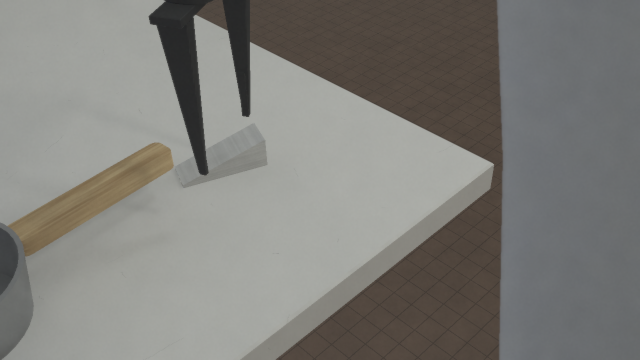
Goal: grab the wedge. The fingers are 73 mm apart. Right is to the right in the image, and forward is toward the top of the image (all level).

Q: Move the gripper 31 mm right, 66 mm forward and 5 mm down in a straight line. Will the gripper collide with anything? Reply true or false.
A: false
